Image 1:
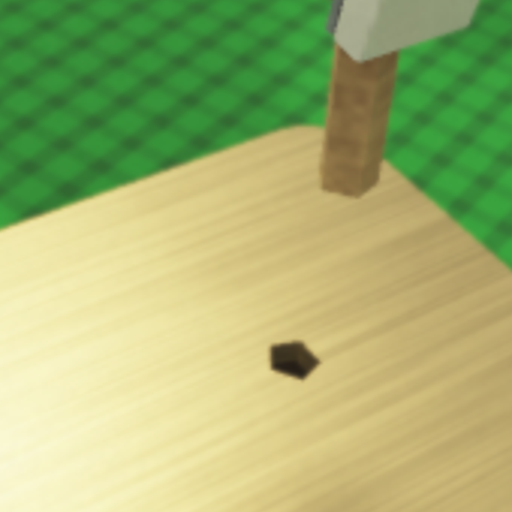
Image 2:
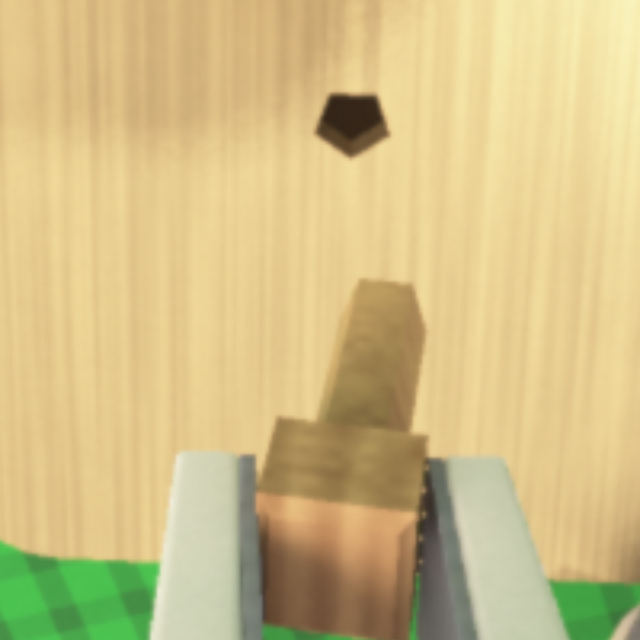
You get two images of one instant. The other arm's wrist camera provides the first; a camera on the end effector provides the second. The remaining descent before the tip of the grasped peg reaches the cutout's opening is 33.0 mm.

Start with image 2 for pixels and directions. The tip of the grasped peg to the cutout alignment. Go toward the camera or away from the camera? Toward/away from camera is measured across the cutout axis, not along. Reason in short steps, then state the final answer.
Image 2: tip at [383, 313], cutout at [352, 124]
Image 1: tip at [346, 180], cutout at [293, 359]
Let g be the gap along the axis, d the offset away from image 2's camera, and s the offset to the right in image 2
s ≈ 2.3 mm
In image 2 it looks 15.1 mm out along the axis: 0.43 g + 0.9 d - 0.01 s = 15.1
In image 1 it looks 21.2 mm out along the axis: 0.69 g - 0.56 d - 0.46 s = 21.2
Solving: g = 33.1 mm, d = 1.0 mm
Answer: Toward
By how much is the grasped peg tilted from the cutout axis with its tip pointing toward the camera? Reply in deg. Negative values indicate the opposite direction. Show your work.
If it were straight, the grasped peg would be seen about 31° from end-on
It's seen about 31° from end-on
Its back end leans 31 - 31 = 0°
Answer: 0
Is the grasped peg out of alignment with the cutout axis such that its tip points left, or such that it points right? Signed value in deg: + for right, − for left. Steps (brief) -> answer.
Tip at [383, 313]
30 mm back along its center line: [337, 546]
If it were straight, that would be at [393, 553]
The difference has a component of 55.6 px left
At about 15.36 px/mm, that's 55.6 / 15.36 = 3.6 mm
Its back end leans asin(3.6 / 30) = 7° that way, so its tip points right
Answer: 7
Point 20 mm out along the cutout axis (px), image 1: [319, 249]
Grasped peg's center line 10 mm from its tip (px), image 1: [357, 104]
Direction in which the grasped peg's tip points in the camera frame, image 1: [-0.02, 0.76, 0.65]
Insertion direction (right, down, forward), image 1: [-0.08, 0.69, 0.72]
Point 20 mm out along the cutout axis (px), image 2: [353, 224]
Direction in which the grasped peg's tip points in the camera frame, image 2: [0.19, -0.35, 0.92]
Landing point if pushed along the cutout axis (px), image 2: [376, 133]
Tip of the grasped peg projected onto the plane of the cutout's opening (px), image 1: [298, 373]
